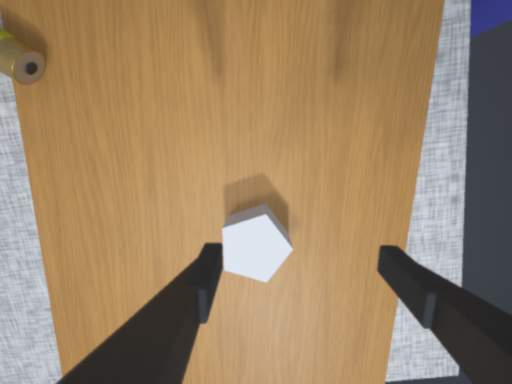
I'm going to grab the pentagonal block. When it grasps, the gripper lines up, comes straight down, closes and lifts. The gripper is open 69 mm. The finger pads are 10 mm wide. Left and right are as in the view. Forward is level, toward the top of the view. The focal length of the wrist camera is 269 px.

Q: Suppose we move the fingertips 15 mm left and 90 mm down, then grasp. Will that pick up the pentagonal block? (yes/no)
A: no

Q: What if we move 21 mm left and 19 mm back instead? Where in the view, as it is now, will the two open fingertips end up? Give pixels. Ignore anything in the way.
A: (180, 292) and (328, 295)

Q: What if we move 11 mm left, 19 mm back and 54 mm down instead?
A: (219, 244) and (323, 246)

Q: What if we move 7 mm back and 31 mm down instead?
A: (231, 242) and (353, 244)

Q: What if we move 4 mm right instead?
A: (232, 255) and (387, 258)

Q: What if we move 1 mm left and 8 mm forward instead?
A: (221, 239) and (378, 242)

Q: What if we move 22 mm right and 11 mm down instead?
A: (270, 245) and (413, 248)

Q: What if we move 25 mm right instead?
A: (277, 256) and (433, 259)

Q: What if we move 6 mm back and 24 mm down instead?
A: (229, 246) and (358, 248)
